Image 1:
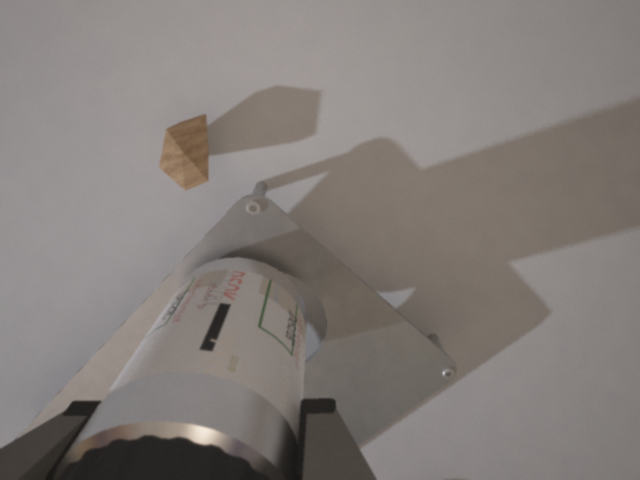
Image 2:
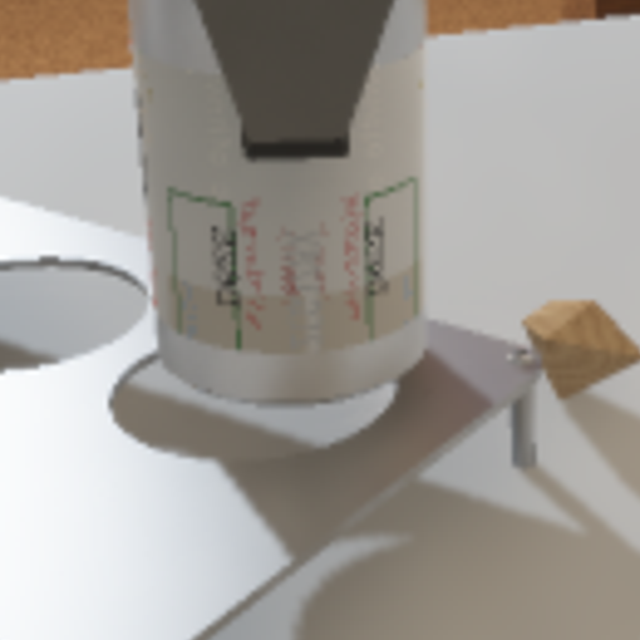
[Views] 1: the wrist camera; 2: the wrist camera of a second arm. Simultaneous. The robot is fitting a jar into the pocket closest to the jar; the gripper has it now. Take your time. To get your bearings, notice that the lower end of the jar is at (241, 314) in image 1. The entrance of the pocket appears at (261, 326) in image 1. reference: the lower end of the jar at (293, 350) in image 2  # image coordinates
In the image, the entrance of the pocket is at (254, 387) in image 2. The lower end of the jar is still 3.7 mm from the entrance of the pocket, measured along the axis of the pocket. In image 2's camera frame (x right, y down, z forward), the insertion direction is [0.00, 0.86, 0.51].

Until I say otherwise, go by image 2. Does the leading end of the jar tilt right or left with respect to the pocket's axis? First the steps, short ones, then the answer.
Leading end at (293, 350)
30 mm back along its center line: (287, 207)
If it were straight, that would be at (280, 209)
The difference has a component of 7.3 px right
At about 5.36 px/mm, that's 7.3 / 5.36 = 1.4 mm
Its rear end leans asin(1.4 / 30) = 3° that way, so its leading end points left
Answer: Left
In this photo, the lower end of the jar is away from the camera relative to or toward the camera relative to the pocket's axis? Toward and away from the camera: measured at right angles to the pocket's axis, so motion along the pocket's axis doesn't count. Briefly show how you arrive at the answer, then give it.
Image 2: leading end at (293, 350), pocket at (254, 387)
Image 1: leading end at (241, 314), pocket at (261, 326)
Let g be the gap along the axis, d the offset away from image 2's camera, and s the offset to the right in image 2
s ≈ 8.3 mm
In image 2 it looks 6.7 mm out along the axis: 0.88 g + 0.48 d - 0.01 s = 6.7
In image 1 it looks -8.4 mm across the axis (right is positive): -0.99 d - 0.16 s = -8.4
Solving: g = 3.8 mm, d = 7.1 mm
Answer: Away
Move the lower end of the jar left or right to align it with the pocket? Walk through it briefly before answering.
Leading end at (293, 350), pocket at (254, 387)
Gap along the axis ≈ 3.7 mm
Pushed straight in, it lands at (295, 366)
Its miss has a component of 42.8 px right
Scale that way ≈ 5.17 px/mm
Offset = 42.8 / 5.17 = 8.3 mm
Answer: Left
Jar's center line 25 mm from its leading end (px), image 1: (227, 355)
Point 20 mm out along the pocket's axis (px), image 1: (255, 359)
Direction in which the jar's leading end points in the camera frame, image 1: [0.00, -0.38, 0.93]
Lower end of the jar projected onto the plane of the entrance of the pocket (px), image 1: (243, 309)
